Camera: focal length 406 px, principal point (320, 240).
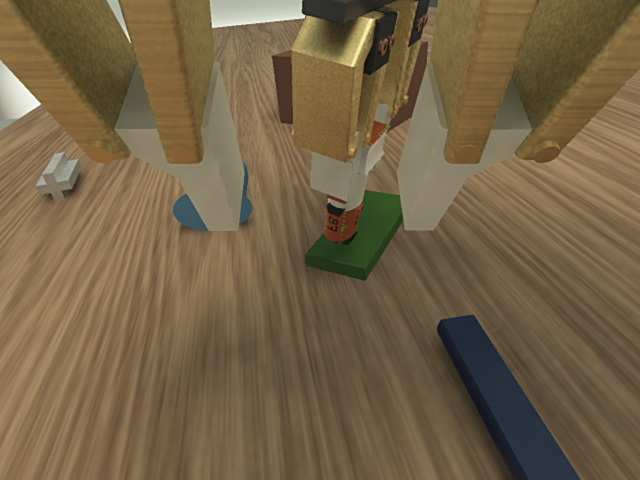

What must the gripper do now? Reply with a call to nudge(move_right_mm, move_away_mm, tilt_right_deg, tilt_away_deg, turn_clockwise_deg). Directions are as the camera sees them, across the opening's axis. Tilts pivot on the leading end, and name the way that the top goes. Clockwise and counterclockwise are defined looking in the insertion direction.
nudge(6.2, 11.2, -10, 7, 0)

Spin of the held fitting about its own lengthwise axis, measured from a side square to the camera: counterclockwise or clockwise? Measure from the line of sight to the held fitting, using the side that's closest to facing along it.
Clockwise

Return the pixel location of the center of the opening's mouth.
(350, 237)

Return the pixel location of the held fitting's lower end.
(339, 236)

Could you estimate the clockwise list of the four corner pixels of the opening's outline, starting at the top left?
(351, 230), (358, 231), (348, 245), (341, 243)

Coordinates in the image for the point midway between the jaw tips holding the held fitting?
(346, 175)

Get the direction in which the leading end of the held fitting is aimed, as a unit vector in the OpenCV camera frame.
[-0.10, 0.75, 0.65]

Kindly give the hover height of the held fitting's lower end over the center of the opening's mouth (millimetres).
9.0 mm

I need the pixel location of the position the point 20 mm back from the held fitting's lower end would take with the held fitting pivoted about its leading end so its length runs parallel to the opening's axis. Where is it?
(337, 204)

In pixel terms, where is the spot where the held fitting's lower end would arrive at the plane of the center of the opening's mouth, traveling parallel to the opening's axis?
(340, 249)
